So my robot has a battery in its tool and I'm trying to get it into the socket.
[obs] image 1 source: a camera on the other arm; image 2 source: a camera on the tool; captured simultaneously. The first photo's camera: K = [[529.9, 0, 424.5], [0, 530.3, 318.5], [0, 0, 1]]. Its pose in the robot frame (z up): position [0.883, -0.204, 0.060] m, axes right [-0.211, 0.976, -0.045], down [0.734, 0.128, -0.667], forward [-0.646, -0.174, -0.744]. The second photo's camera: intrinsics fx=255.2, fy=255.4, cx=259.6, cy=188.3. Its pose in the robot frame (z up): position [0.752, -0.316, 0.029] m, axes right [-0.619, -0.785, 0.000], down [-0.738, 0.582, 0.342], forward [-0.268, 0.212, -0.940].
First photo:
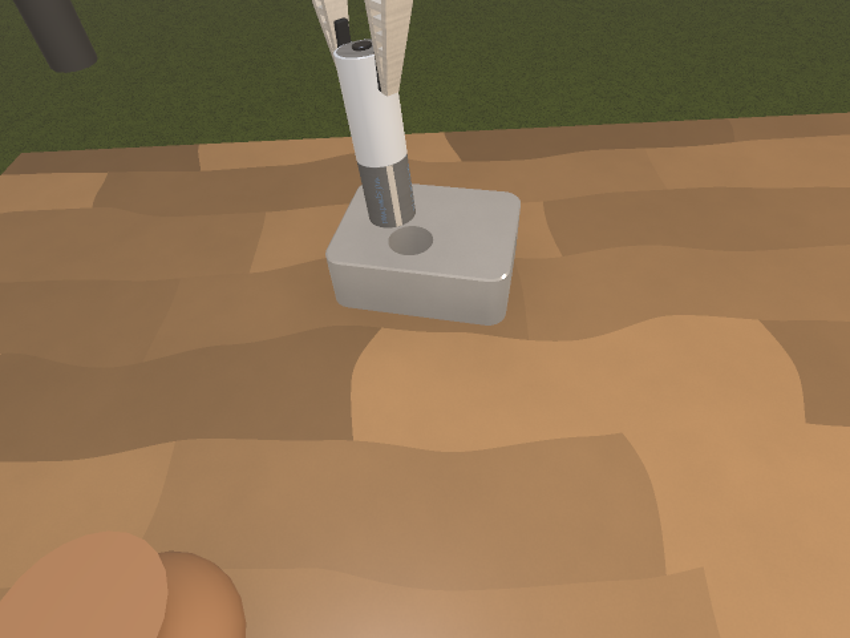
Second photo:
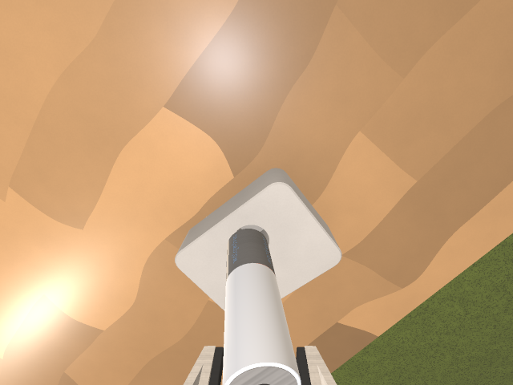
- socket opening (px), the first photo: [410, 240]
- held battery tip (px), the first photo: [392, 215]
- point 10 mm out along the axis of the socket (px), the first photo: [409, 223]
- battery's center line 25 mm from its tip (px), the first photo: [383, 163]
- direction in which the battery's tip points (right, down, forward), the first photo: [0.11, 0.72, 0.69]
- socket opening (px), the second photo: [251, 240]
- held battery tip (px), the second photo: [247, 246]
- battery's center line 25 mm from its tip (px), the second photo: [250, 278]
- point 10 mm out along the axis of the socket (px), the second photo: [250, 250]
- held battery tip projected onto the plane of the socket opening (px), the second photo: [249, 226]
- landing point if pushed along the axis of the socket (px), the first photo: [396, 250]

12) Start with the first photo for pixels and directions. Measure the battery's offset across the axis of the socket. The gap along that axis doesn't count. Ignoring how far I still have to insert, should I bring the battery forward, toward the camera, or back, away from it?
I should bring it back.

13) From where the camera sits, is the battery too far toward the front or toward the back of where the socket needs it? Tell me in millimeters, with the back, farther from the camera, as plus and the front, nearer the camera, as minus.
-6.4 mm

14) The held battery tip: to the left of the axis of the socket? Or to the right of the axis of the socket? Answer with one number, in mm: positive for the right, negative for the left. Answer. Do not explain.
-7.3

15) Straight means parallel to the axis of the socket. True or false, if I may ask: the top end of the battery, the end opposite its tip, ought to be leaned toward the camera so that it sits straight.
True

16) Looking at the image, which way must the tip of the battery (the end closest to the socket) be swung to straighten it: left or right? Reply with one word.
left

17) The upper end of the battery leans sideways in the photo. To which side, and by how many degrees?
Left, 3°

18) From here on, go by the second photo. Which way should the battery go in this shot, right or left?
It should go right.

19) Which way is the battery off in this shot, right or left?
It's off to the left.
